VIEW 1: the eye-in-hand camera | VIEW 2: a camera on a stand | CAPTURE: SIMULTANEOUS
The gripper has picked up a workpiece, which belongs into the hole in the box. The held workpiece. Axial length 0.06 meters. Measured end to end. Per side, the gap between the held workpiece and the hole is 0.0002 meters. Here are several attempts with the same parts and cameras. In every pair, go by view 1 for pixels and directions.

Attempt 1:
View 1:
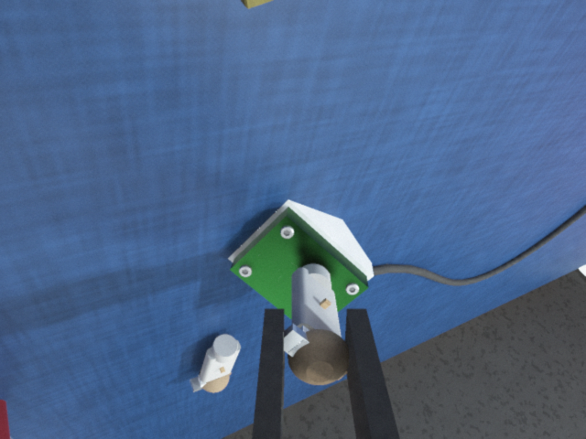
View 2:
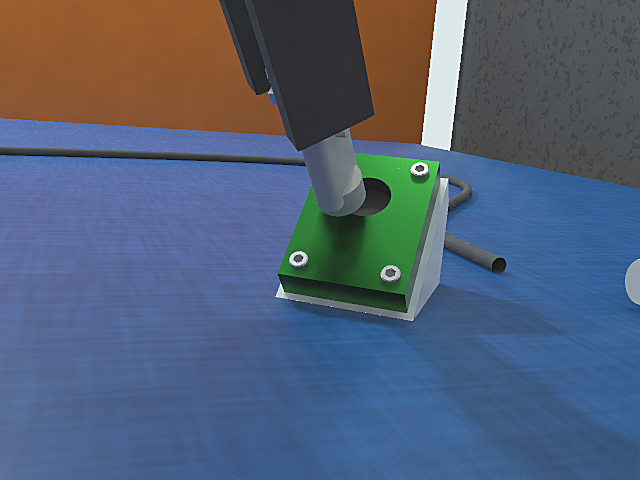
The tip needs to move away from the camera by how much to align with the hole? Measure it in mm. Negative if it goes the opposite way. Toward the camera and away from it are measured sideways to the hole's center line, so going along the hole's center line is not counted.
8.4
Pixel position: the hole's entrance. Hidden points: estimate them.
(311, 288)

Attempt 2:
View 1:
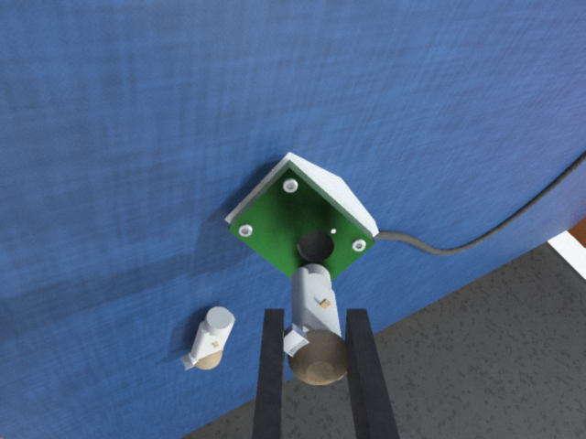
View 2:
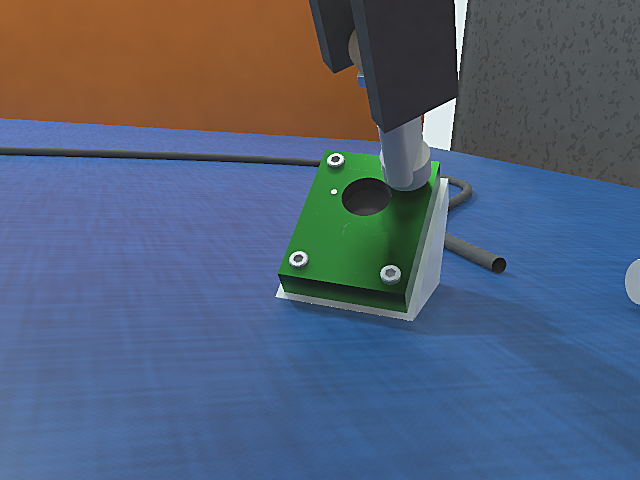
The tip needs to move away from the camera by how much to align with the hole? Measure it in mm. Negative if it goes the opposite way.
-14.9
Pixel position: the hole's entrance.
(316, 246)

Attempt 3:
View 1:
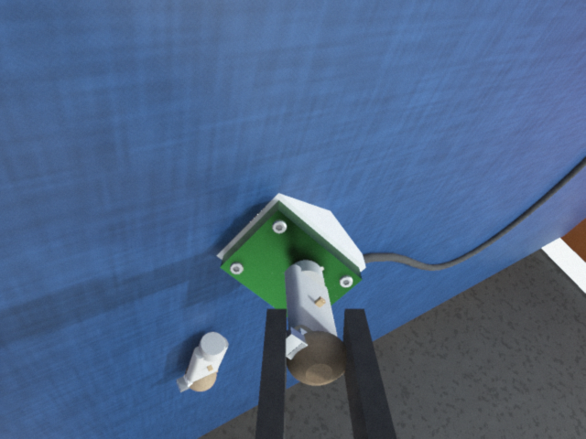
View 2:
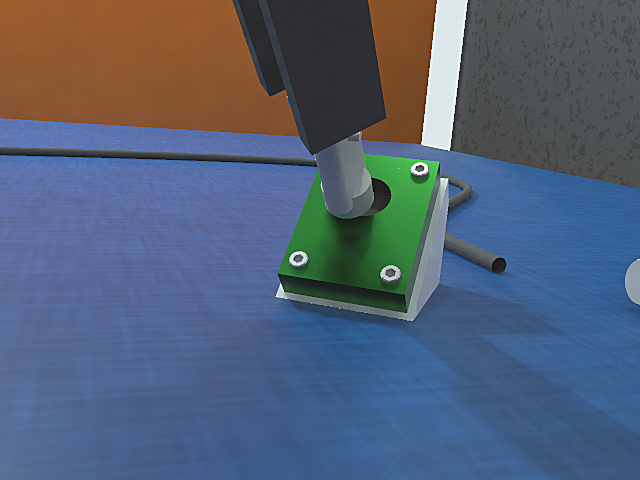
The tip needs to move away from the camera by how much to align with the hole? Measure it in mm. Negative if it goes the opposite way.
6.0
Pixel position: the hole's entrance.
(305, 282)

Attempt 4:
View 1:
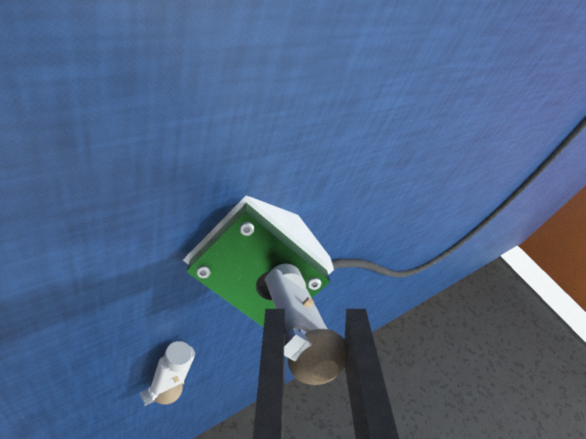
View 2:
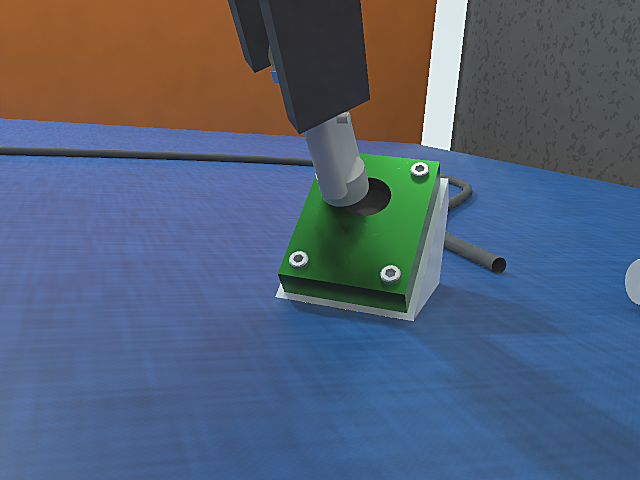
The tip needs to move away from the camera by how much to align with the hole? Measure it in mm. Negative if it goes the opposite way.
4.7
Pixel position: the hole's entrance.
(273, 285)
